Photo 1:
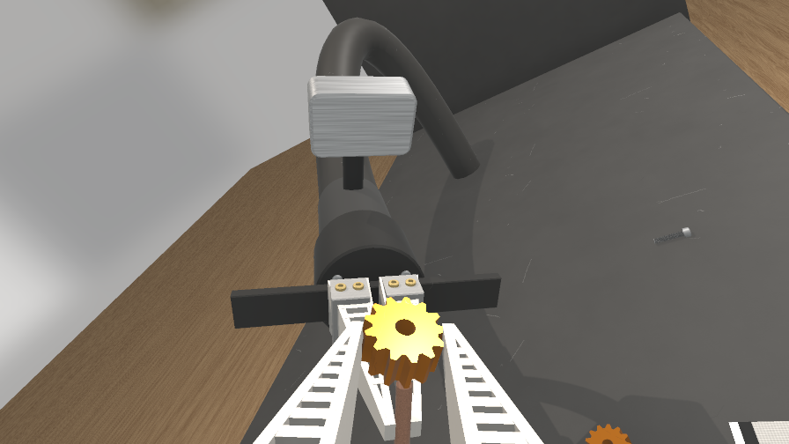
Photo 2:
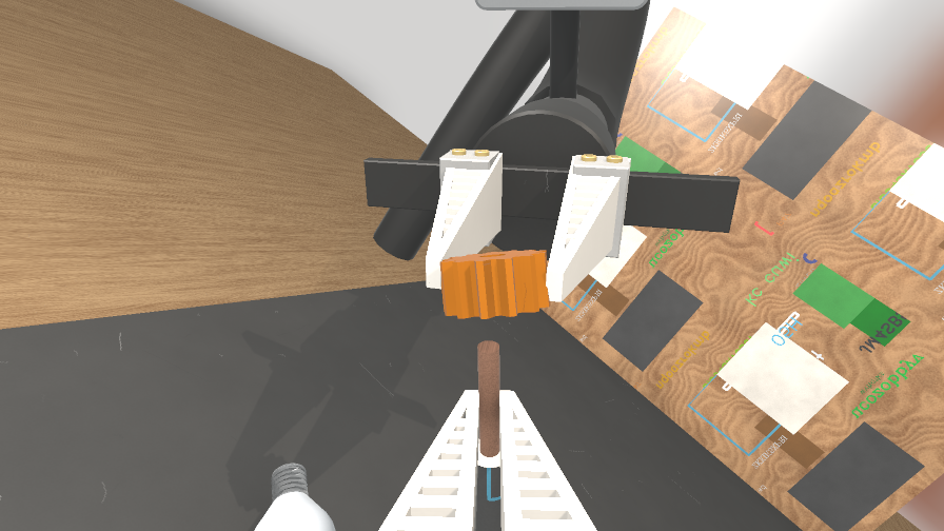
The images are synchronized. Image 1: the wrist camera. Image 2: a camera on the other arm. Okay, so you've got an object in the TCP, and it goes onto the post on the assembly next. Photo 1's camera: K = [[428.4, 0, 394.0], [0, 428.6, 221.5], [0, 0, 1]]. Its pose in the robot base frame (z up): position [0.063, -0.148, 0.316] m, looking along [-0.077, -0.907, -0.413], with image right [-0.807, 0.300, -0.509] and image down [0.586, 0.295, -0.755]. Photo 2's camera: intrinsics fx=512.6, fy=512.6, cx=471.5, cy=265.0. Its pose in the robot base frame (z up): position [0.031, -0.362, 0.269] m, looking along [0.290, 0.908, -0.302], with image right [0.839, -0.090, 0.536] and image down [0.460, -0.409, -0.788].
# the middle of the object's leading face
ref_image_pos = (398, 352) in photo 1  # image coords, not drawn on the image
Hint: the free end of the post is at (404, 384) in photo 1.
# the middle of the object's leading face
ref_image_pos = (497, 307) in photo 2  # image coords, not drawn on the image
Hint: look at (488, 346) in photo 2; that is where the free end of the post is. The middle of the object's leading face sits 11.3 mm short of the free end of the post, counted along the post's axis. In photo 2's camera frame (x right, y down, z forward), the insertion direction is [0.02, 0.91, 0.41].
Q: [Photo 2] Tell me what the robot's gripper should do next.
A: Swing the object's back end 5° right and 19° to the near side, pivoting on its leading end. Move the object 2.1 mm left and 0.9 mm to the far side. Then slide it straight on.
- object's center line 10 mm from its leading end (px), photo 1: (404, 332)
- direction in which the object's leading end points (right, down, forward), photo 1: [-0.17, 0.80, 0.57]
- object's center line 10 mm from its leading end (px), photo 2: (493, 265)
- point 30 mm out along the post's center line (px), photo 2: (487, 231)
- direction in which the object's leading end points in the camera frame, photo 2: [0.09, 0.99, 0.09]
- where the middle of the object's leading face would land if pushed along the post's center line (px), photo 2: (497, 348)
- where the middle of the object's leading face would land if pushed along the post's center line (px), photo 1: (397, 383)
